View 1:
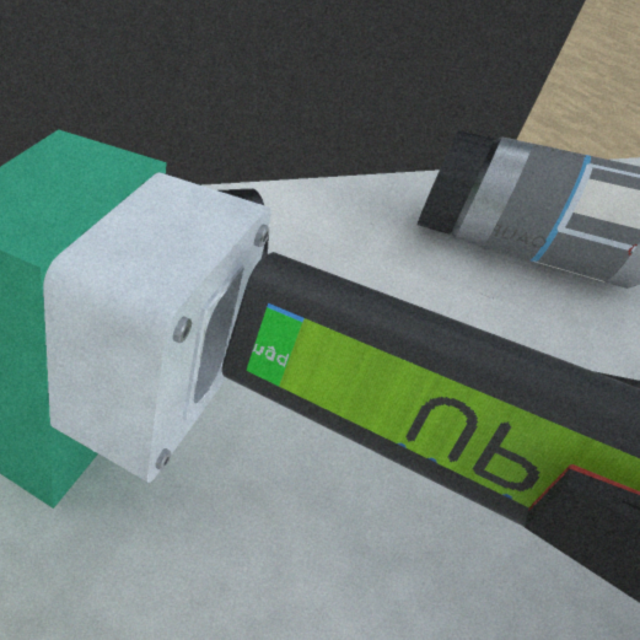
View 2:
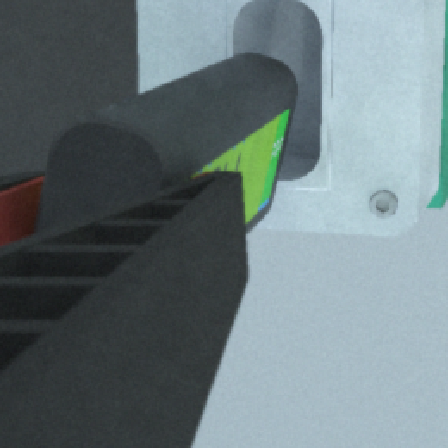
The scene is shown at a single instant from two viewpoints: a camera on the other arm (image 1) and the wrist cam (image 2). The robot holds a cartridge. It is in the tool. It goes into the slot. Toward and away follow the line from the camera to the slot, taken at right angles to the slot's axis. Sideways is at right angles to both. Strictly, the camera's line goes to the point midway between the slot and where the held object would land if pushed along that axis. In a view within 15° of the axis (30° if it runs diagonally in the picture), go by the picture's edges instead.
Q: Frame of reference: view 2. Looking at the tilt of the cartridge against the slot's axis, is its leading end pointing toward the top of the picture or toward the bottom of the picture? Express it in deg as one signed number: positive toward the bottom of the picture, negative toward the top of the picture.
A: -2
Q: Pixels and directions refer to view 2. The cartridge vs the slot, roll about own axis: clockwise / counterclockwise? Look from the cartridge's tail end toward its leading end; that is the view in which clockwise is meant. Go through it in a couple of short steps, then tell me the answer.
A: Across its leading end, its midline runs from (211, 130) to (282, 149)
Matched to the slot, that would run from (211, 137) to (283, 141)
So it's rolled about 13° clockwise
Answer: clockwise
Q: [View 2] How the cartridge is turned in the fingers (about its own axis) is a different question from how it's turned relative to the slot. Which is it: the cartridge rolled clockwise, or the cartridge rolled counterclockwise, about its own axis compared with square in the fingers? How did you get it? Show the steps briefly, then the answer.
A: Across its leading end, its midline runs from (211, 130) to (282, 149)
Square in the fingers, that would run from (211, 140) to (282, 139)
So it's rolled about 16° clockwise
Answer: clockwise
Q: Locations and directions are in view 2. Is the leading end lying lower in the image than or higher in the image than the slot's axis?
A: lower
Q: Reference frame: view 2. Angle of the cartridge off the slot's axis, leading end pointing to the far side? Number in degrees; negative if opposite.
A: 2
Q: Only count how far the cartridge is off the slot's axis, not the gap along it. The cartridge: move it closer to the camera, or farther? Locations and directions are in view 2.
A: Closer
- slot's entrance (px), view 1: (215, 346)
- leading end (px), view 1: (246, 315)
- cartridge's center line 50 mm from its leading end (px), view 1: (536, 442)
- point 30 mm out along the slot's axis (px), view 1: (365, 412)
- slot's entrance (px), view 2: (277, 90)
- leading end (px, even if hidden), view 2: (247, 139)
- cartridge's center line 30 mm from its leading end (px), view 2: (192, 177)
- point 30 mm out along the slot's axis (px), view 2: (217, 115)
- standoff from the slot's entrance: 3.7 mm
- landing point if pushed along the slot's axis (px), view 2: (253, 136)
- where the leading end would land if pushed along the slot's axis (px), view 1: (228, 308)
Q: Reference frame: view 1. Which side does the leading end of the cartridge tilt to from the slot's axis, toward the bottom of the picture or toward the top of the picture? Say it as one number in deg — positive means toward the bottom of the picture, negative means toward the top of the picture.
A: -2
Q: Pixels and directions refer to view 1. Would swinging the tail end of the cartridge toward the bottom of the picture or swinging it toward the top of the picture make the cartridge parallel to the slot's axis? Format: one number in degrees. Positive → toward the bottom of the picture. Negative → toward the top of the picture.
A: -2
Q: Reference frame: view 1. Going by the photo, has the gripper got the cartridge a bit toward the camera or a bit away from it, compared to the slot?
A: A bit toward the camera, 2.5 mm.
